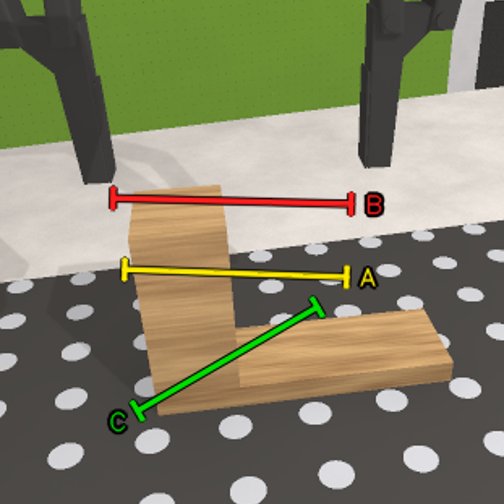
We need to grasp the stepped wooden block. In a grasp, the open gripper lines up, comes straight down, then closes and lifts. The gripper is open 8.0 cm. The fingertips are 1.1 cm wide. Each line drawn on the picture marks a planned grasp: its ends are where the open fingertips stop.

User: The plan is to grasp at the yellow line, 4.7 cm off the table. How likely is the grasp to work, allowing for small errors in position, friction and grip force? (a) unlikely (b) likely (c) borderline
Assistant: b
